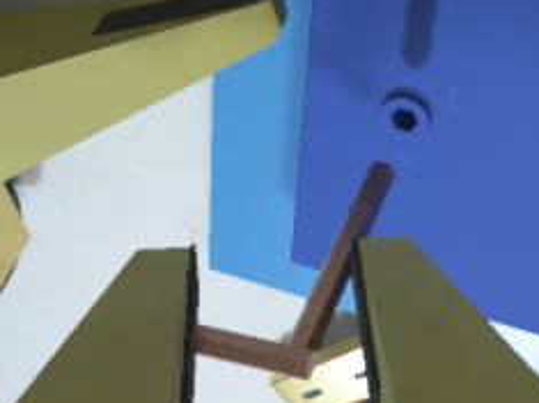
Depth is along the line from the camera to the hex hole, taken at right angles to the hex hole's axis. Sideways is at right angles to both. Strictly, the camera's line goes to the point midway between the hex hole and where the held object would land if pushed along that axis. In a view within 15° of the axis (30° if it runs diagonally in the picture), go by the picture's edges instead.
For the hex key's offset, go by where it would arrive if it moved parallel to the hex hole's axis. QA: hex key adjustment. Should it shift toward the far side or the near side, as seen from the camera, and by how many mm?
Near side, 1.5 mm
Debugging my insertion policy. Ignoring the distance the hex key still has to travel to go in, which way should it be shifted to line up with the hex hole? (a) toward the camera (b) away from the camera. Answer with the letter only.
a
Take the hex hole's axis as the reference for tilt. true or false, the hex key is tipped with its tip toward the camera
true
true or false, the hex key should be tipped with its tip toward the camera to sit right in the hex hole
false
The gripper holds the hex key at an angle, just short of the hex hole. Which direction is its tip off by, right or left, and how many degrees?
Left, 2 degrees
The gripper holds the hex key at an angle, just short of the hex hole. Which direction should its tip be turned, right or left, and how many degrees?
Right, 2 degrees
